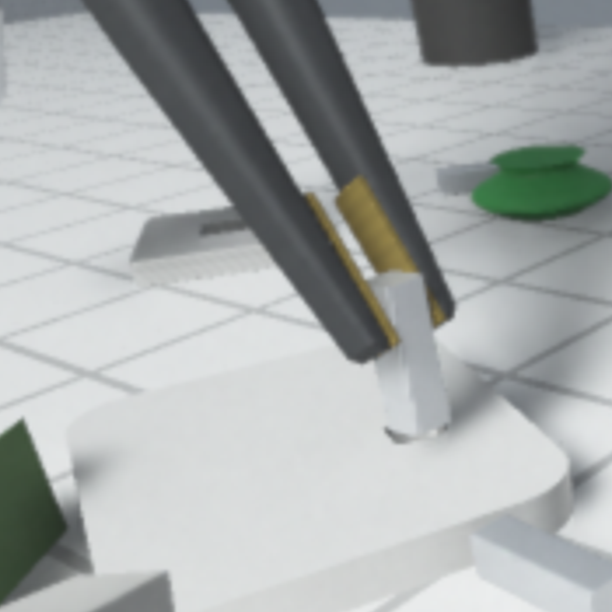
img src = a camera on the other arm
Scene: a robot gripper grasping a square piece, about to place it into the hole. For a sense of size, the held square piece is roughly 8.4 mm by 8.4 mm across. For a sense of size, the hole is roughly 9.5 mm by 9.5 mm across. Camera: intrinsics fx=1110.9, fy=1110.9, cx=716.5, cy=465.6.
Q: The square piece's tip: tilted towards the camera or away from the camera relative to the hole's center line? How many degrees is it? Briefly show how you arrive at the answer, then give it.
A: If it were straight, the square piece would be seen about 65° from end-on
It's seen about 69° from end-on
Its back end leans 69 - 65 = 4° away from the camera, so its tip points towards the camera
=> towards, 4 deg
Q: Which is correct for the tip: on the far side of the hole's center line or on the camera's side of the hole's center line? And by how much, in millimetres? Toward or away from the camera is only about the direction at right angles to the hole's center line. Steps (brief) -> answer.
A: Tip at (420, 424), hole at (415, 428)
Gap along the axis ≈ 3.2 mm
Pushed straight in, it lands at (423, 440)
Its miss has a component of 13.5 px towards the camera
Scale that way ≈ 2.36 px/mm
Offset = 13.5 / 2.36 = 5.7 mm
=> camera's side, 5.7 mm
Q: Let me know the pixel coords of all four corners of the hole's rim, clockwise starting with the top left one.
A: (381, 426), (431, 411), (448, 430), (397, 445)
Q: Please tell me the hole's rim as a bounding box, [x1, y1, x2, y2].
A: [381, 411, 448, 445]
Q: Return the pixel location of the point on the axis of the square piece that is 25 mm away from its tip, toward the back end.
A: (391, 288)
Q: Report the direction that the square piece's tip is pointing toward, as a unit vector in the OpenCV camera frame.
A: [0.08, 0.90, 0.43]
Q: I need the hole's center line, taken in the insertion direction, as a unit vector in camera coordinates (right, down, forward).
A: [0.06, 0.87, 0.48]
